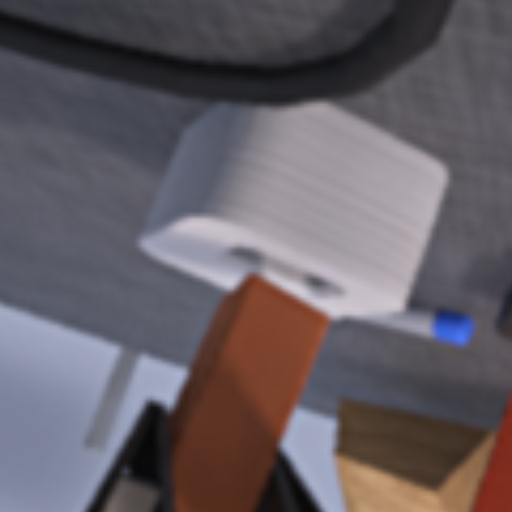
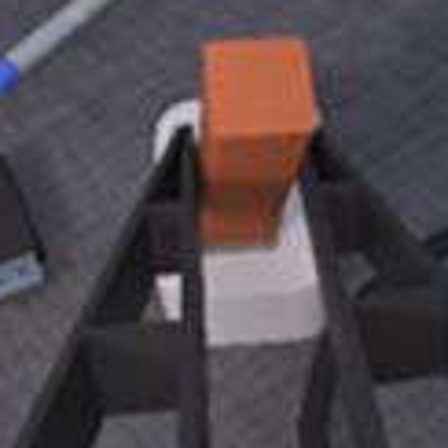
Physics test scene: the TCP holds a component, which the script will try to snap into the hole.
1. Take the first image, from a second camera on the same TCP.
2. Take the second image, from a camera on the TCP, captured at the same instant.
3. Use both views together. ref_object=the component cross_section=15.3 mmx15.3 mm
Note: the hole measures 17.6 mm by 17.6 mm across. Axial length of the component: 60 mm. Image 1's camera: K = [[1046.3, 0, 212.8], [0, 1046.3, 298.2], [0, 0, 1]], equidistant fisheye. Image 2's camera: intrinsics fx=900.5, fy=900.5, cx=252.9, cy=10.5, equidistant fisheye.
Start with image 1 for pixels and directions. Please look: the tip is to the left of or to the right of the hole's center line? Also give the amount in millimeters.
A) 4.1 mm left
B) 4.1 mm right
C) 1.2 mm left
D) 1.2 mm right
D
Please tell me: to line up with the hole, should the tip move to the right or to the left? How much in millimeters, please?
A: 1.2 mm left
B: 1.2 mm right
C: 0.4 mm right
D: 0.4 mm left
A
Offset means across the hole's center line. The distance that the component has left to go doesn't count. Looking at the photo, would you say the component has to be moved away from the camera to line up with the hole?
Yes
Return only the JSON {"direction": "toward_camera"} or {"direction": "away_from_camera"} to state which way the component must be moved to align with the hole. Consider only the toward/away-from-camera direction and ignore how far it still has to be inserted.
{"direction": "away_from_camera"}
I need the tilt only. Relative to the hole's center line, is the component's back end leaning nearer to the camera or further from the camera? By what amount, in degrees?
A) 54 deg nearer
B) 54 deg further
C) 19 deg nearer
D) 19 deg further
C
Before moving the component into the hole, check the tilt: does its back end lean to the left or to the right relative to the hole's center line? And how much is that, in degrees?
2 deg left
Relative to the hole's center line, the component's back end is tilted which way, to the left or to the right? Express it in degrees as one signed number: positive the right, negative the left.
-2
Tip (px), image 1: x=273, y=310
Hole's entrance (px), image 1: x=279, y=273
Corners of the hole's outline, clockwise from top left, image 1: x=217, y=257, x=249, y=248, x=344, y=290, x=305, y=296
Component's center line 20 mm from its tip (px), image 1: x=229, y=414
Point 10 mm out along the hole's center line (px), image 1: x=258, y=328
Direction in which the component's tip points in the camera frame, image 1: [0.37, -0.80, 0.47]
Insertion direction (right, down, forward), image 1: [0.35, -0.92, 0.15]
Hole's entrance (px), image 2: x=236, y=212
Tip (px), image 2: x=233, y=208
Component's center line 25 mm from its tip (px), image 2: x=242, y=167
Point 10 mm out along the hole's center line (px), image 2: x=232, y=185
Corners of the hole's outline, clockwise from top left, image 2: x=195, y=183, x=275, y=177, x=279, y=244, x=195, y=249
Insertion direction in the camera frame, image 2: [0.07, 0.73, 0.68]
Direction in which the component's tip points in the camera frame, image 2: [-0.08, 0.50, 0.86]
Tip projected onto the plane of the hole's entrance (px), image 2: x=236, y=226
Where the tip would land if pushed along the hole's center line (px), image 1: x=287, y=272
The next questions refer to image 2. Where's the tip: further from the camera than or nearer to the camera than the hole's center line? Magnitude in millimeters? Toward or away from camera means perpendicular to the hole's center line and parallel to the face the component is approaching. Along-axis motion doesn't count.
3.5 mm nearer
